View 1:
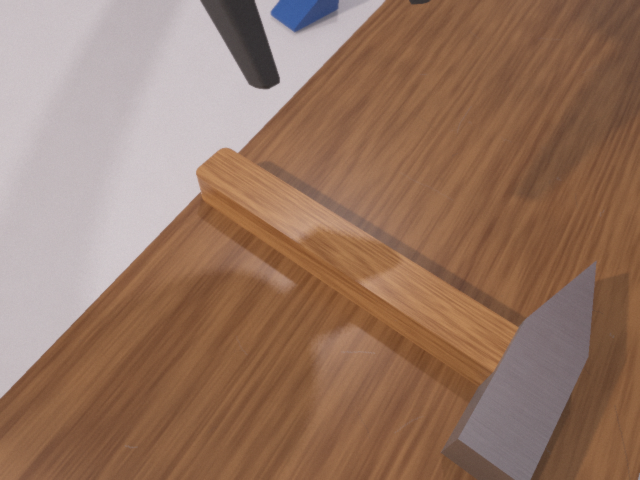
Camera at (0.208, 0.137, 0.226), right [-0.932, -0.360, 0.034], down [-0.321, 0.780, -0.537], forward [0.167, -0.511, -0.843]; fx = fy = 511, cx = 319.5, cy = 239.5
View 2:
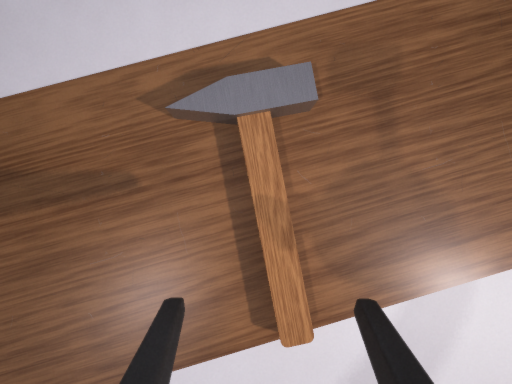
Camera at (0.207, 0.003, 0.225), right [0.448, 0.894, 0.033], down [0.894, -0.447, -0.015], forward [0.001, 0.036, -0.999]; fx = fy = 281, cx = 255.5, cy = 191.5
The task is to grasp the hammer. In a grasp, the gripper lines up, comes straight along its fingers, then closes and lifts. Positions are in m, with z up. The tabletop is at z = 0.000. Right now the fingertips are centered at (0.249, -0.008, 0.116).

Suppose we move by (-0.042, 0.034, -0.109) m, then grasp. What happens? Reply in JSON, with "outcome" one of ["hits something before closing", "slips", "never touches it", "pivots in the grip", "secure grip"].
{"outcome": "pivots in the grip"}
